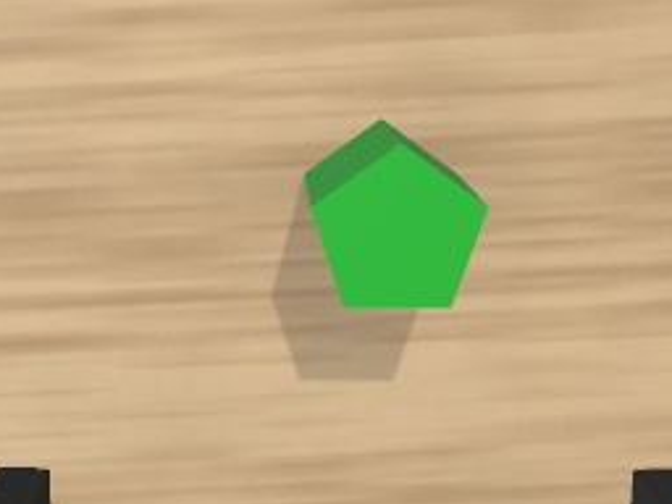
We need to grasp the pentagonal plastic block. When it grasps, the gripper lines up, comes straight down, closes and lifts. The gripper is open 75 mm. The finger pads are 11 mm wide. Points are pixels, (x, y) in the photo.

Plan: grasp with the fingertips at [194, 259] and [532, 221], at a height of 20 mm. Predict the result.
It's held firmly, and lifts cleanly.
